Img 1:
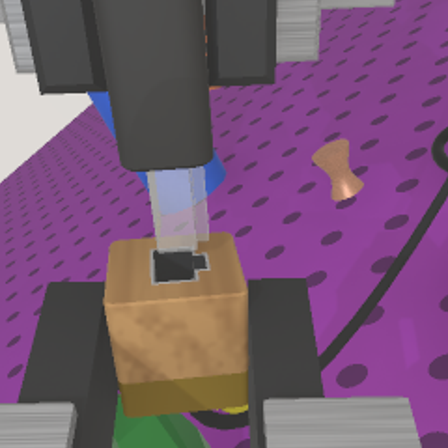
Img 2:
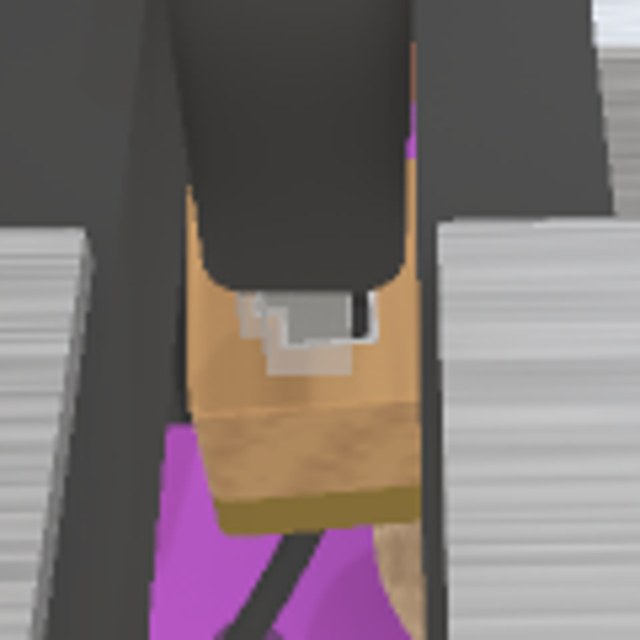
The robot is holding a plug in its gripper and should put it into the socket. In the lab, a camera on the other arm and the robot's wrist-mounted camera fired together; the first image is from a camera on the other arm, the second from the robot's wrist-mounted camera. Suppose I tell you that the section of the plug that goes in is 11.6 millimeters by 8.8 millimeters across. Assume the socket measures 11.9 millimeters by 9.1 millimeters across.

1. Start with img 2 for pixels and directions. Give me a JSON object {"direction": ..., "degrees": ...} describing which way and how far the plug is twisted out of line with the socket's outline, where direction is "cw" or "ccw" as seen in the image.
{"direction": "cw", "degrees": 4}
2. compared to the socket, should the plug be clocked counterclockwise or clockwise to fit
counterclockwise
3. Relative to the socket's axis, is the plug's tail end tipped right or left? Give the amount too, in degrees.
2° right
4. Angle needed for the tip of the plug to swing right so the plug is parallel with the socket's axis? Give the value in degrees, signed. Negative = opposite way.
2
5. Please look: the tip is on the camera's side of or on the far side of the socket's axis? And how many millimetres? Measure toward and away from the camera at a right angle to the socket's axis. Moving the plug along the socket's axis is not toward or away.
5 mm to the camera's side
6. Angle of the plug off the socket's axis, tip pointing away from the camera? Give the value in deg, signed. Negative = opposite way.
-1
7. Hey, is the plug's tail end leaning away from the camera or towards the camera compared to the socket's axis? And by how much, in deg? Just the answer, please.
1° away
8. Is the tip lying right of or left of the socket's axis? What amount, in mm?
1 mm left
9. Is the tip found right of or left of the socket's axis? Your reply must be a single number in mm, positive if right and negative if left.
-1
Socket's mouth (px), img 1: (173, 264)
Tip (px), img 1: (178, 237)
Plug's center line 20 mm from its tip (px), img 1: (164, 122)
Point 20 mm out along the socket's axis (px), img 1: (162, 149)
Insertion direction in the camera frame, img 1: [0.04, 0.81, 0.58]
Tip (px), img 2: (311, 312)
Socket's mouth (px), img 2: (325, 278)
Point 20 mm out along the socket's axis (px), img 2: (312, 138)
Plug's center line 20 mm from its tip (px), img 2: (303, 167)
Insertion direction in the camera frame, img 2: [0.01, 0.63, 0.78]
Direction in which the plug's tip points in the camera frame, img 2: [-0.02, 0.64, 0.77]
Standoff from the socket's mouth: 3 mm
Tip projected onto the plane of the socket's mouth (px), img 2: (313, 329)
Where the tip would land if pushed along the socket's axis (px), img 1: (179, 251)
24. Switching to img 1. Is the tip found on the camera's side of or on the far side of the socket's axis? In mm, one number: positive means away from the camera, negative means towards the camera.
5
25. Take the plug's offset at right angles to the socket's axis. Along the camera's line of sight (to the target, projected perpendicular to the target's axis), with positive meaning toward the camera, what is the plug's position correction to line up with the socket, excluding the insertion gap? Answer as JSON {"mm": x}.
{"mm": 5}
